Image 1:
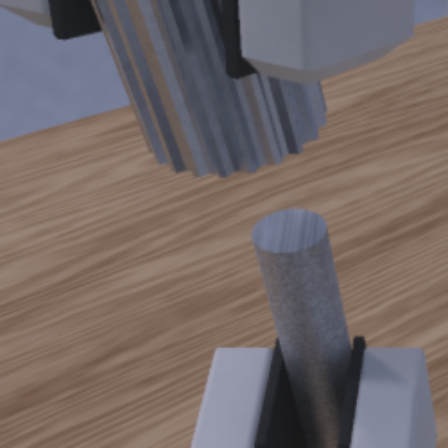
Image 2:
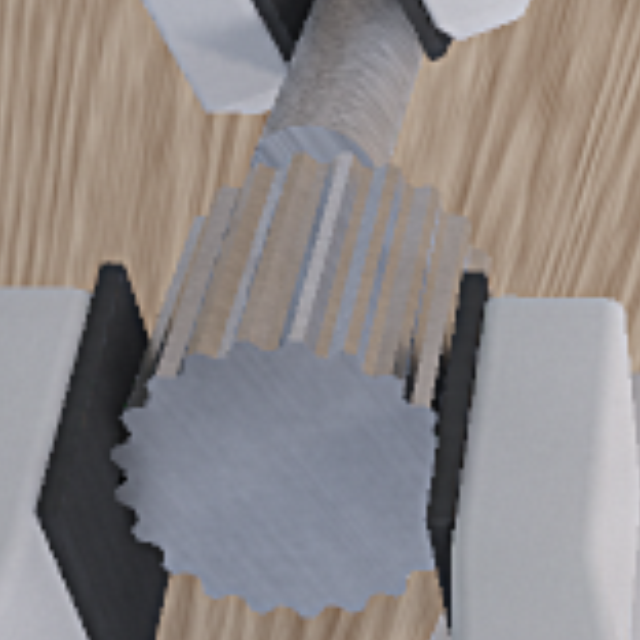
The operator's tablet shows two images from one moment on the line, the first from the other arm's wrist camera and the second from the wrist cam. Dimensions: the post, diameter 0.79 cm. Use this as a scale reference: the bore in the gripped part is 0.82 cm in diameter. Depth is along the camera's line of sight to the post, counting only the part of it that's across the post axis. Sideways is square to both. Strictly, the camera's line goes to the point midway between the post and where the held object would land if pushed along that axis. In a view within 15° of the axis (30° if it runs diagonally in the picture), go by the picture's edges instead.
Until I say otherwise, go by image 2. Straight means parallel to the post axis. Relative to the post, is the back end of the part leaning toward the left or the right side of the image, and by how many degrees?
Toward the right side, 2 degrees

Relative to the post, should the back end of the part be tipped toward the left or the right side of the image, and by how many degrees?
Toward the left side, 2 degrees

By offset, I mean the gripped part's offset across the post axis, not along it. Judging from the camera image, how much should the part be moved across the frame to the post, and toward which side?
3.3 mm toward the left

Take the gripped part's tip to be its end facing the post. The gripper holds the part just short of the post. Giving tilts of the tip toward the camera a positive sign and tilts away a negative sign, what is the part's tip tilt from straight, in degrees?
-2°
